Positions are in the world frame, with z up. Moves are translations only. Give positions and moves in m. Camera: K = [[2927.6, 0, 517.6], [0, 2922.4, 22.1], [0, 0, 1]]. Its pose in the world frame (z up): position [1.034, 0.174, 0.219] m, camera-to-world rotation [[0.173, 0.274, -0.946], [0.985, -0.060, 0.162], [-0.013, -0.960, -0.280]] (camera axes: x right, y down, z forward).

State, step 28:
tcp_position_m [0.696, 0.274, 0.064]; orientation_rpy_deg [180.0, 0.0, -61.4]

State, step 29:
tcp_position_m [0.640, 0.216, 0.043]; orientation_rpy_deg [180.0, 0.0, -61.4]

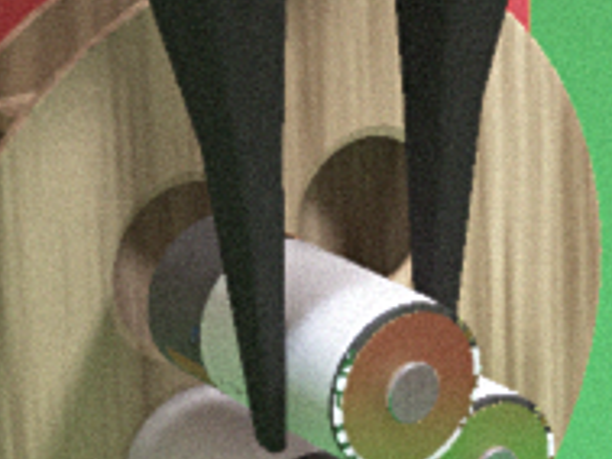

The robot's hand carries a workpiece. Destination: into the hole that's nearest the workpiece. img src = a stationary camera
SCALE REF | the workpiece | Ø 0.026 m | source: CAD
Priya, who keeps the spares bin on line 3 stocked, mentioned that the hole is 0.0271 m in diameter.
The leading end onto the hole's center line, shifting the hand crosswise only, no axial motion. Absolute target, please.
[0.640, 0.216, 0.045]
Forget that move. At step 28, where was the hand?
[0.696, 0.274, 0.064]
